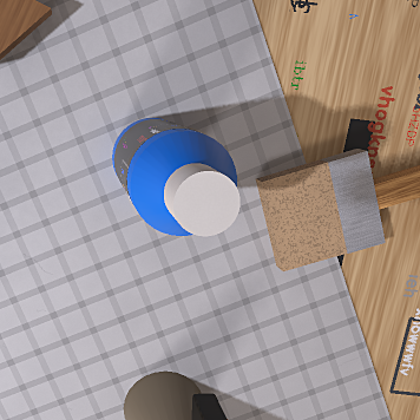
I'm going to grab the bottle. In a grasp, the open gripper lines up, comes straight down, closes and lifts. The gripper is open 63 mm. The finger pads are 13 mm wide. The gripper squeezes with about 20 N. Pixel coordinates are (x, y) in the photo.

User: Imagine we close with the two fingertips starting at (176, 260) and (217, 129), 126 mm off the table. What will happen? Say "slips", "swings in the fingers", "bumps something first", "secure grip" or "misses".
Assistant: secure grip
